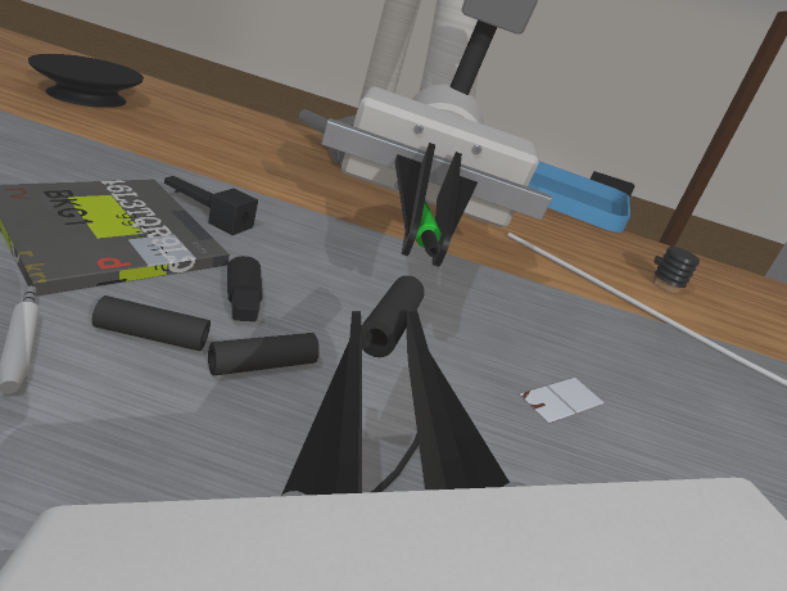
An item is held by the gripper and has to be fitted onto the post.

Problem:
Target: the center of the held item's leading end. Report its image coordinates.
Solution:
(408, 290)
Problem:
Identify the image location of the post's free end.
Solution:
(433, 251)
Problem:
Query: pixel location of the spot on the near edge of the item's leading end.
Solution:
(404, 275)
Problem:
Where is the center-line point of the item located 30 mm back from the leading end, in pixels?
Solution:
(385, 325)
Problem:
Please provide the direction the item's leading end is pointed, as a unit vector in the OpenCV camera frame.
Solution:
[0.28, -0.25, 0.93]
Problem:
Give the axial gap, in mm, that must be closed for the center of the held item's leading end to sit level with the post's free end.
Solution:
23.7 mm
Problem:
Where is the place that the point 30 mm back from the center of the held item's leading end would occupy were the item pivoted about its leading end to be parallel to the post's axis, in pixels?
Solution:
(416, 329)
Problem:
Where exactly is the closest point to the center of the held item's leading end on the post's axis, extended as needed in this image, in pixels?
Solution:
(441, 273)
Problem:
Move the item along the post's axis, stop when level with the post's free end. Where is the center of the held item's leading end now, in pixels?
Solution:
(403, 266)
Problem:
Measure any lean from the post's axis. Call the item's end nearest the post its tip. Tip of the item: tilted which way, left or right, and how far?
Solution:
18° to the right
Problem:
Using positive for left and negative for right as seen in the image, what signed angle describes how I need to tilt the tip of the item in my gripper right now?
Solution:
18°
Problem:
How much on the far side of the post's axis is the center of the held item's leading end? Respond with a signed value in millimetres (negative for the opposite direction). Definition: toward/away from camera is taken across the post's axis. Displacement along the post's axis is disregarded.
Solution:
3.1
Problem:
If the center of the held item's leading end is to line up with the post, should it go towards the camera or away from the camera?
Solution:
Towards
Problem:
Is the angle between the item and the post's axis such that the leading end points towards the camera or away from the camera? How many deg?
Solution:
Away, 7°
